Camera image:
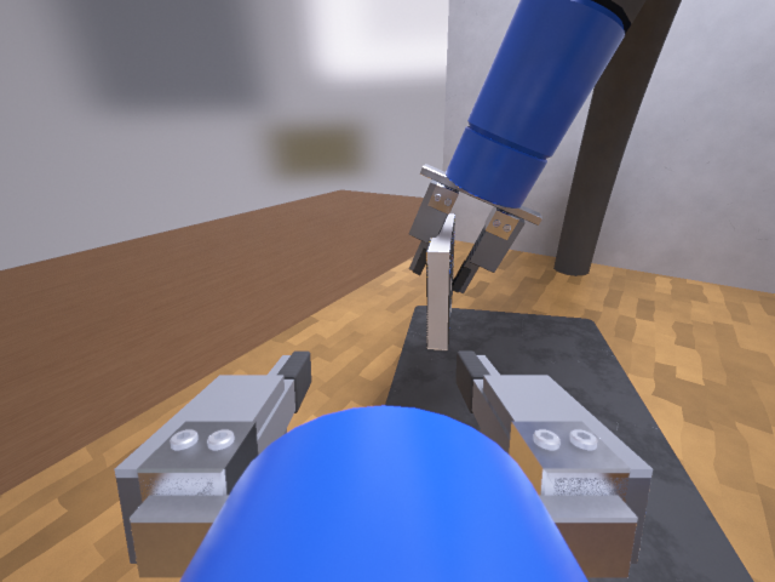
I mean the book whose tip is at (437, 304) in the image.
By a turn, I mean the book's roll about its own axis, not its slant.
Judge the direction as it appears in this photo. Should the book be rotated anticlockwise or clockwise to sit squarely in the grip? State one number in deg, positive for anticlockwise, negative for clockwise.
-24.3
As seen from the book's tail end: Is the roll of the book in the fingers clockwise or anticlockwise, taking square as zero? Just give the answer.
clockwise
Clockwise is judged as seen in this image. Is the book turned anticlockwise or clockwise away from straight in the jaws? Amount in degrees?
anticlockwise, 24.3°
